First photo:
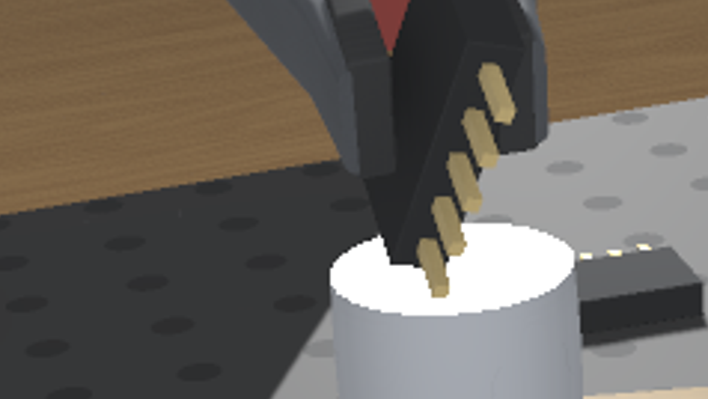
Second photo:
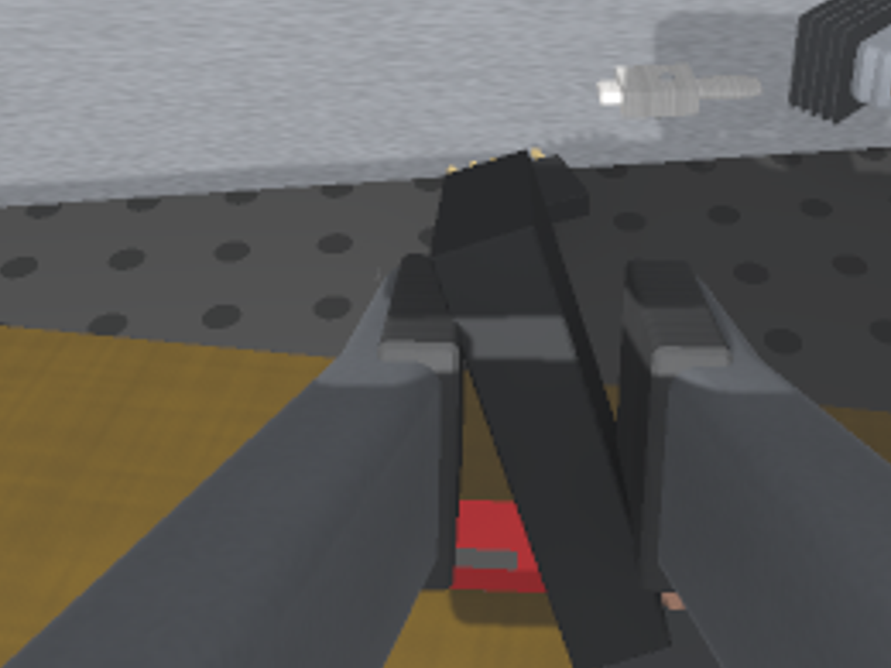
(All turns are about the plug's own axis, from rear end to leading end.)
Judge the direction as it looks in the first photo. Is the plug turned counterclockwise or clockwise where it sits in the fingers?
Clockwise
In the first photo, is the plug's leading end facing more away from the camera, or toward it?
Toward
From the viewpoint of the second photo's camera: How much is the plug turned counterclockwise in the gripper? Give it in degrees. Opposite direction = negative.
19.5
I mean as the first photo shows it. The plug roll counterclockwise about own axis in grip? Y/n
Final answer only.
No
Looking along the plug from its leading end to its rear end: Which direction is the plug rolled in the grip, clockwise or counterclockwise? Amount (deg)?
19.5° clockwise
